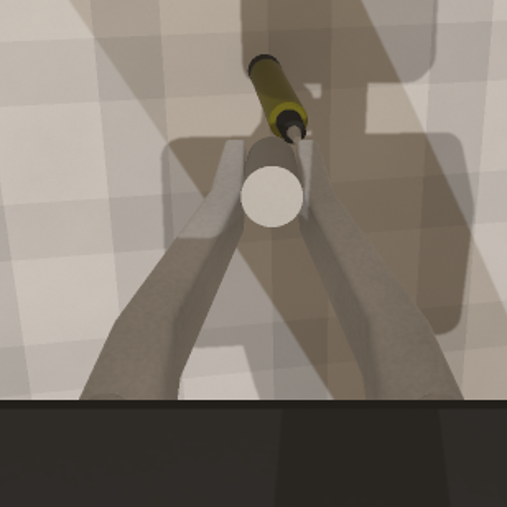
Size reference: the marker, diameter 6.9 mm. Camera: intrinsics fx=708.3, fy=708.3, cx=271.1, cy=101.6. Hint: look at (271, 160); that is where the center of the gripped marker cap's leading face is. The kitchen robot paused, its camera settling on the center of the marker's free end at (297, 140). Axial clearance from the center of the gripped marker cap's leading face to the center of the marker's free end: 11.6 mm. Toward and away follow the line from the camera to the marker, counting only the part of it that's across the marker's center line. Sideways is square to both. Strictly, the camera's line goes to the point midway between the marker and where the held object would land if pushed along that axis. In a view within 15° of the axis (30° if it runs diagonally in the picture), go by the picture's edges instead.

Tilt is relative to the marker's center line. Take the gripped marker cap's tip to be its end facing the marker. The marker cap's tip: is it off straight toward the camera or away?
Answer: Away, by 14°.

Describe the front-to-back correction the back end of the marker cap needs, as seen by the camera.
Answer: Leaning away from the camera

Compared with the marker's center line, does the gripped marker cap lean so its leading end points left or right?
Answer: right

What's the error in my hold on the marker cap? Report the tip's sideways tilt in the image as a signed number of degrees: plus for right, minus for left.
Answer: 2°

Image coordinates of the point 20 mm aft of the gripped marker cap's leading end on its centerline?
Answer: (271, 178)

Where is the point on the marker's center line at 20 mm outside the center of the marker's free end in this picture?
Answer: (313, 172)

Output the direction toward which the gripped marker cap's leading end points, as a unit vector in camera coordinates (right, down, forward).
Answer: [0.00, -0.10, 1.00]

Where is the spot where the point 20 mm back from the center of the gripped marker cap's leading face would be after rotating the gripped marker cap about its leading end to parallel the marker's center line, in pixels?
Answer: (284, 198)
